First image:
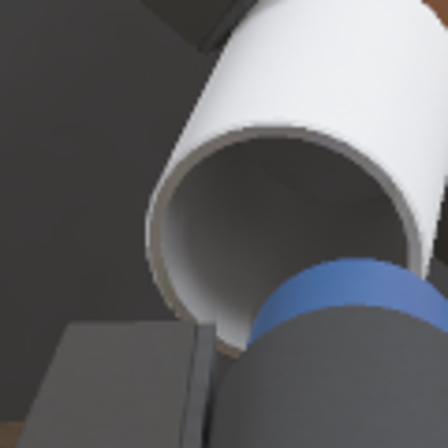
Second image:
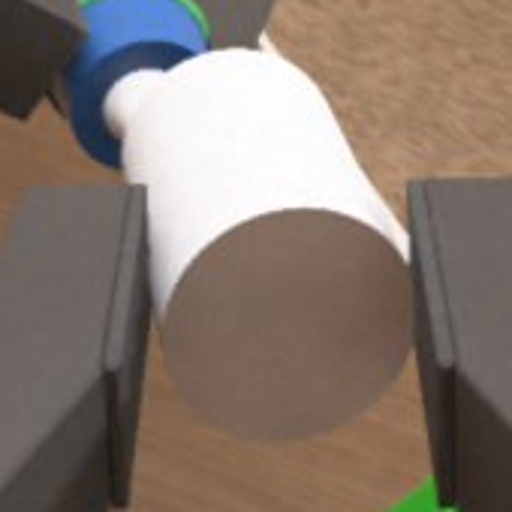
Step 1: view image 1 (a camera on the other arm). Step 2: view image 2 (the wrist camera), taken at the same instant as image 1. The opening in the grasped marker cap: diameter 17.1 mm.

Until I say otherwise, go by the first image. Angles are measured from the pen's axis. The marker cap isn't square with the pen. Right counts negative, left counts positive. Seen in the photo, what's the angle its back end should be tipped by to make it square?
7°

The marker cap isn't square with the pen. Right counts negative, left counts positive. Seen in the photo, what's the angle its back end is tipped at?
-7°

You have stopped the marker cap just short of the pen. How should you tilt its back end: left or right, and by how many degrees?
Left, 7°

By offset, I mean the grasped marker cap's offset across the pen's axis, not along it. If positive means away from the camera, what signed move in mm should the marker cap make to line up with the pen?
+3.1 mm

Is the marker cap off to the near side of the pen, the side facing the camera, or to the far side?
near

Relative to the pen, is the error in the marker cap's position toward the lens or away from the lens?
Toward the lens

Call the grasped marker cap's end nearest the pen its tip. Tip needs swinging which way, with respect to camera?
Toward the camera.

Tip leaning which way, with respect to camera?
Away from the camera.

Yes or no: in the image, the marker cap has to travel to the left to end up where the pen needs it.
No

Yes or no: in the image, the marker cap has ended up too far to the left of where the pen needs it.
Yes

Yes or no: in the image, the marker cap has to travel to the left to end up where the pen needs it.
No
